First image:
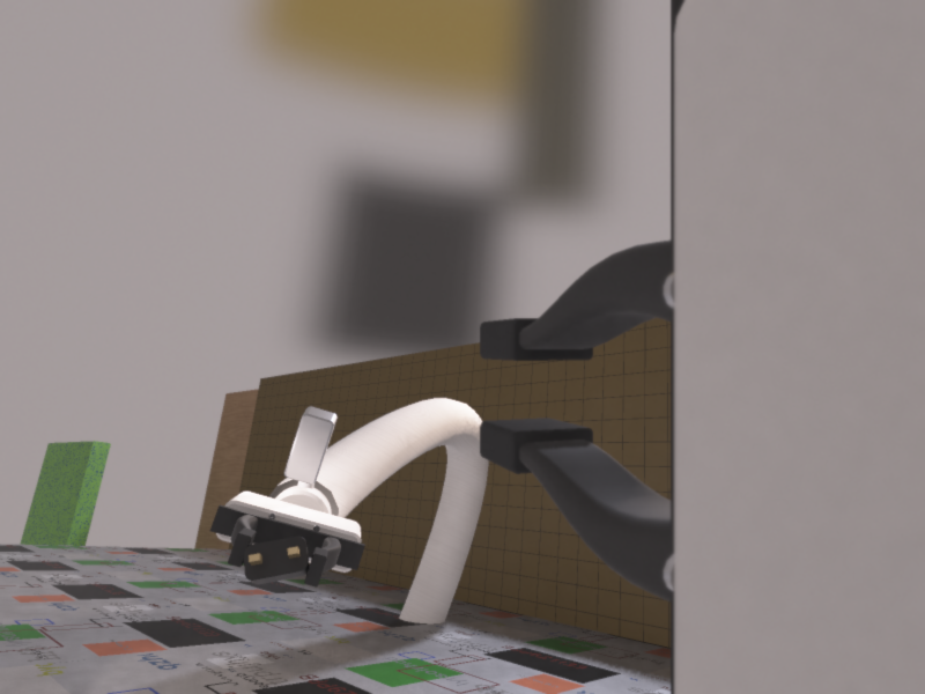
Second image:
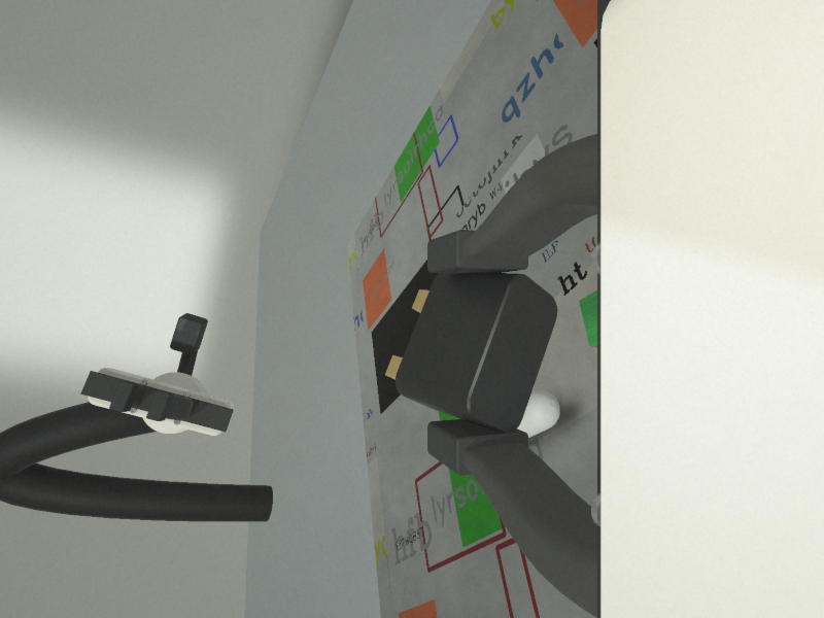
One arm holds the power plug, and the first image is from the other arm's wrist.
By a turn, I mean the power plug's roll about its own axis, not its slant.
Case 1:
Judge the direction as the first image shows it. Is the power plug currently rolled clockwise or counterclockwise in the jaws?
Counterclockwise
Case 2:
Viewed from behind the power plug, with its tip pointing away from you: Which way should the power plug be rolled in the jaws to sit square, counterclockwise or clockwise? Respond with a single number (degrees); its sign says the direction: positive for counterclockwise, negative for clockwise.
+24
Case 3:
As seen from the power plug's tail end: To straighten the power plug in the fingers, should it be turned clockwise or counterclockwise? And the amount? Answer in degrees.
24° counterclockwise
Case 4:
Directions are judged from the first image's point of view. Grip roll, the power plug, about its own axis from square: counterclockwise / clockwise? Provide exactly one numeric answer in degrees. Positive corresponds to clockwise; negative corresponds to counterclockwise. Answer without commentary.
-24
